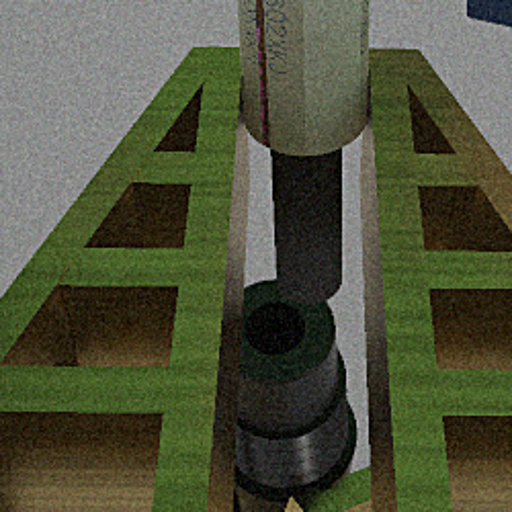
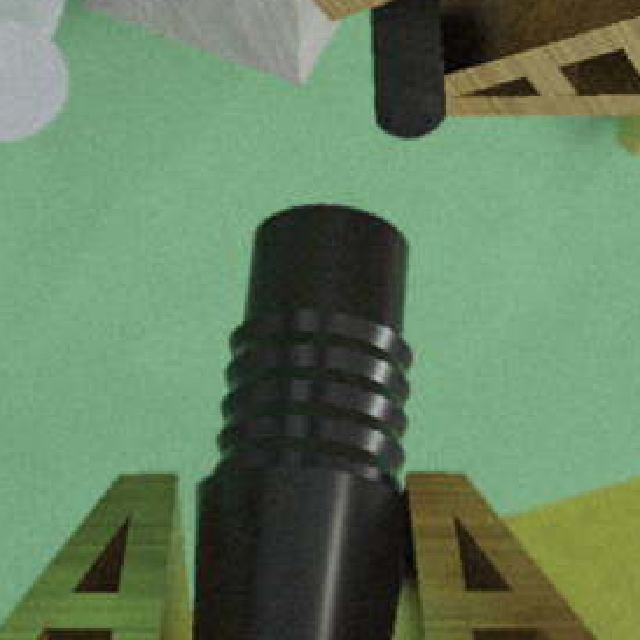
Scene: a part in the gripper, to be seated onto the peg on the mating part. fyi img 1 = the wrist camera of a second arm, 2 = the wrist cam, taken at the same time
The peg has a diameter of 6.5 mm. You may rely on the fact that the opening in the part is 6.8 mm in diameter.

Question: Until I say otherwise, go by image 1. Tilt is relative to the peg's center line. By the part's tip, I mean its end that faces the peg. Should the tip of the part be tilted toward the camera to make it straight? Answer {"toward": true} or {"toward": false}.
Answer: {"toward": false}

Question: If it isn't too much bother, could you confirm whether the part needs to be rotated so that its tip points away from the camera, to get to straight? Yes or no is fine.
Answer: Yes

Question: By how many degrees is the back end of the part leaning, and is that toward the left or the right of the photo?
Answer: 2°, toward the right.

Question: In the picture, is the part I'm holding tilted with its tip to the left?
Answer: Yes

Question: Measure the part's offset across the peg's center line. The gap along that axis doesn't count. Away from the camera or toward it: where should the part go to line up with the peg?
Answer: Toward it

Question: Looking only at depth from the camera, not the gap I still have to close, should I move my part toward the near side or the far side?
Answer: Toward the near side.

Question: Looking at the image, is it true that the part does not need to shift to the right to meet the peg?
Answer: No

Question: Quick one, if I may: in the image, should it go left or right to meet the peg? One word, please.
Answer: right
